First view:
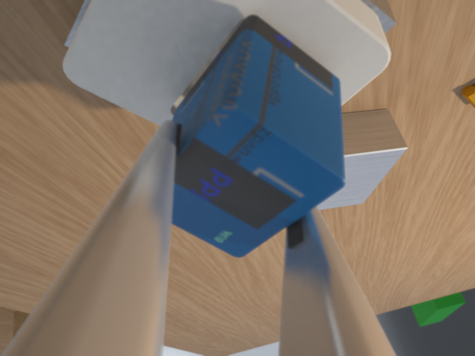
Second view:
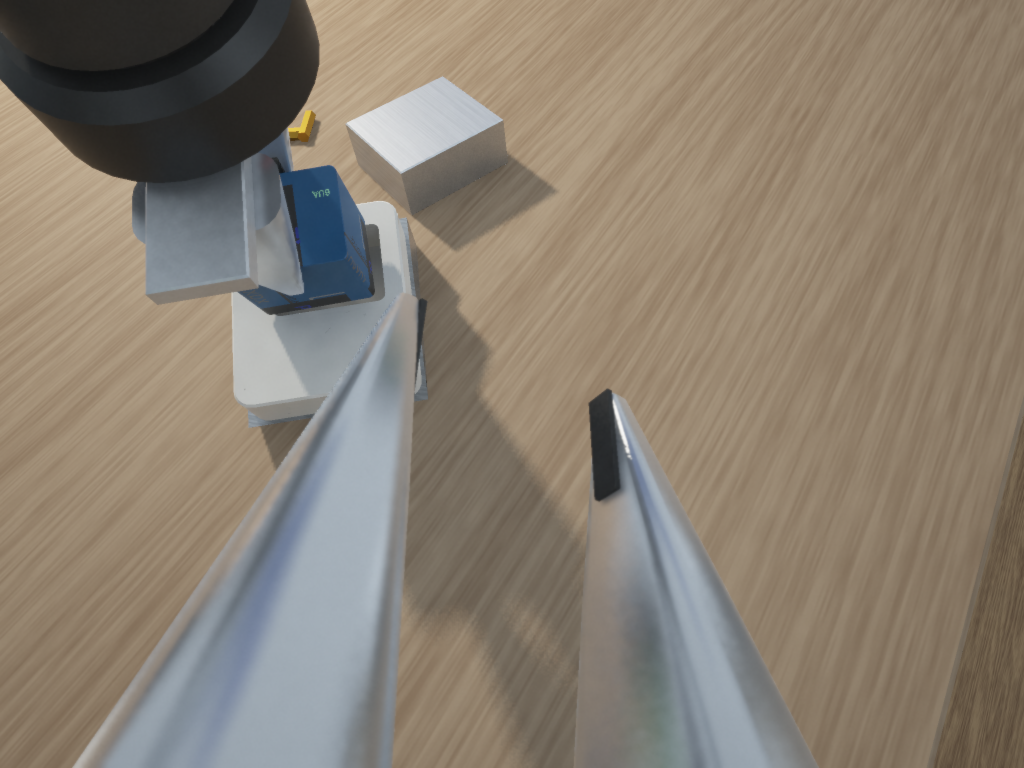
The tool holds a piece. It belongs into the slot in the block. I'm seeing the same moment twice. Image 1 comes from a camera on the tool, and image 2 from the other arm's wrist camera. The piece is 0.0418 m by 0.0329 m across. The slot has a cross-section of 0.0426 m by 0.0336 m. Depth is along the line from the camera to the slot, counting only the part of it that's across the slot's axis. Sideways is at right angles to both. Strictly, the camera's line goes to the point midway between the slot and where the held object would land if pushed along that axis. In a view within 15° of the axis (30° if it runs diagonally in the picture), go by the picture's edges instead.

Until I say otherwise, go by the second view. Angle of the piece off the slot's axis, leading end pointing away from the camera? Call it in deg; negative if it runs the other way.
8
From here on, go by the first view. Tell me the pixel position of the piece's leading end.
[253, 97]
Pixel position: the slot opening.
[247, 95]
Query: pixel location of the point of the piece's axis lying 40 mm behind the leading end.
[234, 193]
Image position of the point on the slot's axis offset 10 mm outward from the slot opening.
[247, 116]
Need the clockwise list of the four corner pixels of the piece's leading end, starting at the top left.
[251, 10], [344, 82], [255, 162], [173, 111]
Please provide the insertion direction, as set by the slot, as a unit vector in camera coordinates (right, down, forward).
[0.01, -0.77, 0.64]
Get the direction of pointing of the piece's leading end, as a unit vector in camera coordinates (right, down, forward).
[0.14, -0.70, 0.70]
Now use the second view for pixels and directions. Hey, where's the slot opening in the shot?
[326, 269]
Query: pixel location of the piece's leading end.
[315, 265]
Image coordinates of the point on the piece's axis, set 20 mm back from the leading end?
[297, 245]
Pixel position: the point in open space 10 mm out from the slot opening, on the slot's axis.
[318, 255]
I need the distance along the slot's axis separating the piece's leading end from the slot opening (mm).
4.3 mm
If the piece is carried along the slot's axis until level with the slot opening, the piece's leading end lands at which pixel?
[318, 270]
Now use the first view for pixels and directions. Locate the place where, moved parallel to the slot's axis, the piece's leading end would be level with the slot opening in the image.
[253, 88]
